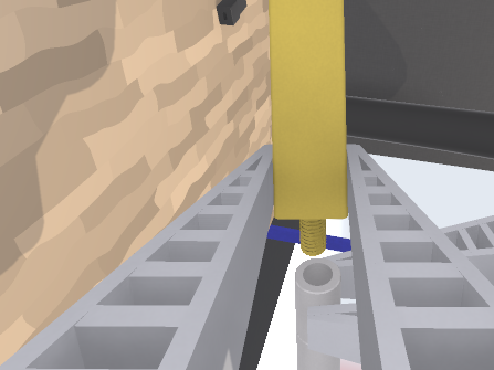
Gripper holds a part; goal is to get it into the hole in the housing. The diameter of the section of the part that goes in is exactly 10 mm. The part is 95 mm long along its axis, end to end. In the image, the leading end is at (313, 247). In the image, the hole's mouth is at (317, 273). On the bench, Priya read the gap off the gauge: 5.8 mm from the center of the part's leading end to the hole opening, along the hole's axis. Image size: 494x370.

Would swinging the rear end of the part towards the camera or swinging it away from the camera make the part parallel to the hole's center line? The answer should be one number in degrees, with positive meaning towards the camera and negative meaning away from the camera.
-2
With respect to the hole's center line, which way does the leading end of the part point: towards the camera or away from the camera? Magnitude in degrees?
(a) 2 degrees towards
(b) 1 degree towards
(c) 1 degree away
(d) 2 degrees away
d
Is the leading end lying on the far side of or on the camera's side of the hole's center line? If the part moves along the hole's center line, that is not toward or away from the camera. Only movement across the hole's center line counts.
far side
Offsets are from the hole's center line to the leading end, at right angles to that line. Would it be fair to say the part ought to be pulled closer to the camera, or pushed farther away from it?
pulled
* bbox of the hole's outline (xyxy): [302, 262, 332, 285]
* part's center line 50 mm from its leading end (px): (310, 126)
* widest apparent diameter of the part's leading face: 25 px
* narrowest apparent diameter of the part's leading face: 18 px
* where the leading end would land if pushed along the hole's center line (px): (313, 260)
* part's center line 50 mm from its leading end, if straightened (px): (311, 123)
